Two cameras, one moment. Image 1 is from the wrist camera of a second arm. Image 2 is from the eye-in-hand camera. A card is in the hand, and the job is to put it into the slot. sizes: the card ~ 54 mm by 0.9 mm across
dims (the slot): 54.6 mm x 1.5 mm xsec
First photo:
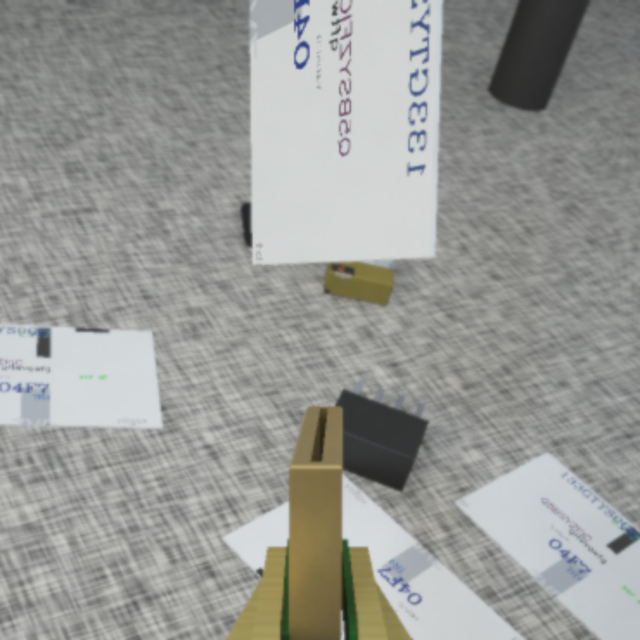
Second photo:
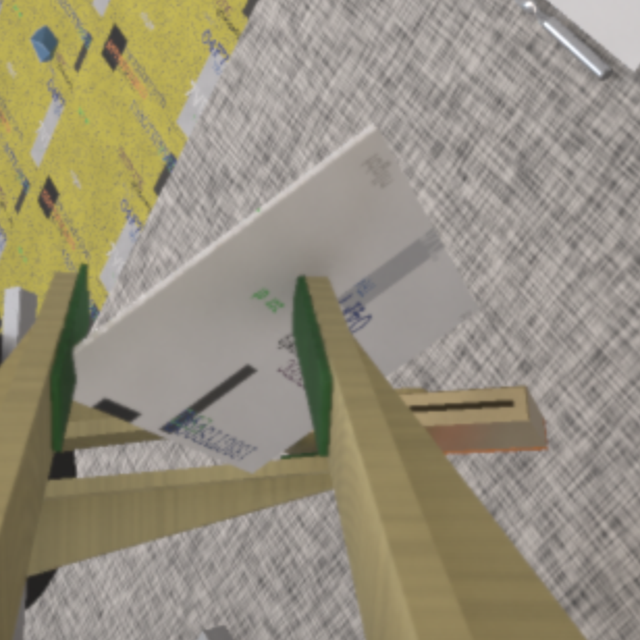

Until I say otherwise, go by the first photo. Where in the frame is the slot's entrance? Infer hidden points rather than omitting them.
[320, 430]
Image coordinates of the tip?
[329, 262]
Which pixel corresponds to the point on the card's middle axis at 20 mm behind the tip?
[330, 131]
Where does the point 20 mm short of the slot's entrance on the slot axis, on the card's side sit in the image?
[321, 306]
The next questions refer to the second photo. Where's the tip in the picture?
[363, 391]
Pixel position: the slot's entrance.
[382, 411]
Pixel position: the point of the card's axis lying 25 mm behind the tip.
[329, 362]
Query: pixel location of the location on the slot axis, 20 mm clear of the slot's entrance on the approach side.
[360, 392]
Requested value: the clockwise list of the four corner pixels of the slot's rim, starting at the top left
[265, 414], [509, 399], [510, 407], [265, 421]
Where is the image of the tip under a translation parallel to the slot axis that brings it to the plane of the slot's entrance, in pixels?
[393, 415]
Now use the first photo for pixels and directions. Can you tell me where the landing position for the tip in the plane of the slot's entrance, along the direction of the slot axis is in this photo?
[328, 428]
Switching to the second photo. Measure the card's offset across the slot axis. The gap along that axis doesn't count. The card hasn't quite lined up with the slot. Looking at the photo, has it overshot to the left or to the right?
It has overshot to the right.
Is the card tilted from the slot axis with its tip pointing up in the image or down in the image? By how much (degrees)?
0 degrees
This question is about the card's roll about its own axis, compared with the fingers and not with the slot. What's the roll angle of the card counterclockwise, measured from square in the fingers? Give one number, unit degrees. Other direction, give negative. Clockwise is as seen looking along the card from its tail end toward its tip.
32
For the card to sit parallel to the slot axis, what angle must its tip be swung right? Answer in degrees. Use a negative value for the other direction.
0
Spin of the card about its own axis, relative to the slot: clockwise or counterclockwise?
counterclockwise
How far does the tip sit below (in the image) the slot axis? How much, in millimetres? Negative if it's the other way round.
1.2
